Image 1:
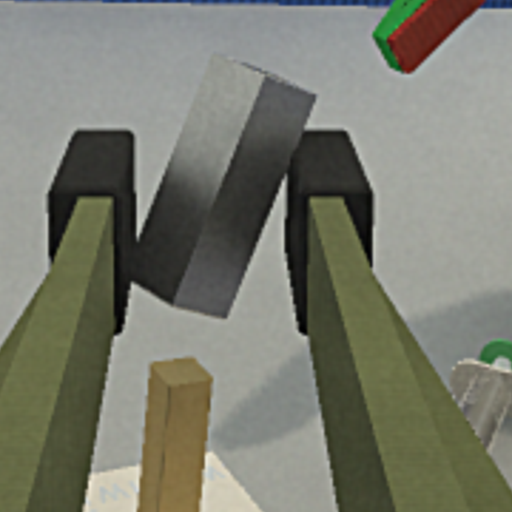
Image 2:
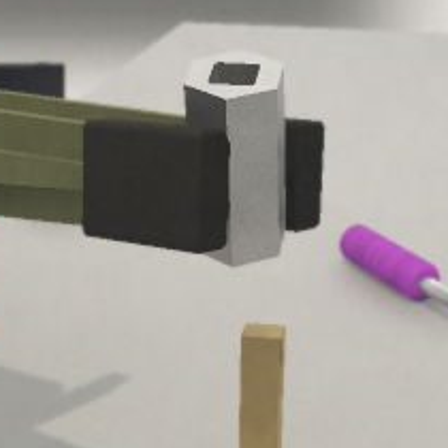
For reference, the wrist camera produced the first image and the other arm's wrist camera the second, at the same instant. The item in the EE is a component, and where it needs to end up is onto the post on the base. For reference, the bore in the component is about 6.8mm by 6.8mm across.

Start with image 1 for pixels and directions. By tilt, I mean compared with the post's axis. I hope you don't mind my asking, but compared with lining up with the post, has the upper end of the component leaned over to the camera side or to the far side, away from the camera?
Far side
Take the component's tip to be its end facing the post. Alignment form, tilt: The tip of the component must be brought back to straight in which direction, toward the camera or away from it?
The tip must be brought back 8° away from the camera.
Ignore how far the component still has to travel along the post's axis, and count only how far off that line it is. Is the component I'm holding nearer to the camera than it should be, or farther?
It's nearer than it should be.
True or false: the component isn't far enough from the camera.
True
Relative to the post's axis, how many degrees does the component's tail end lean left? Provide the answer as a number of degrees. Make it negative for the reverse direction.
-17
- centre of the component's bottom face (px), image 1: (176, 291)
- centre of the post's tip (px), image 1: (181, 370)
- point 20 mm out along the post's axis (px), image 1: (195, 221)
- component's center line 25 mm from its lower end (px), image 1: (254, 99)
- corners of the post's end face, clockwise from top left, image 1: (148, 362), (193, 356), (214, 379), (168, 386)
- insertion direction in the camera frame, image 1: [-0.09, 0.98, 0.16]
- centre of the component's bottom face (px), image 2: (240, 241)
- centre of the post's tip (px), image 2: (263, 330)
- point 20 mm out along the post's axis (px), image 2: (267, 205)
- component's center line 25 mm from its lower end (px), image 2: (235, 95)
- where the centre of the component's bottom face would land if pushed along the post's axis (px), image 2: (238, 320)
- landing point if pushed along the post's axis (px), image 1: (167, 392)
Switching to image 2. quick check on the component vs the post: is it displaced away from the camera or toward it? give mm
away from the camera, 4.4 mm
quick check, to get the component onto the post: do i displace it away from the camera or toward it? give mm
toward the camera, 4.4 mm
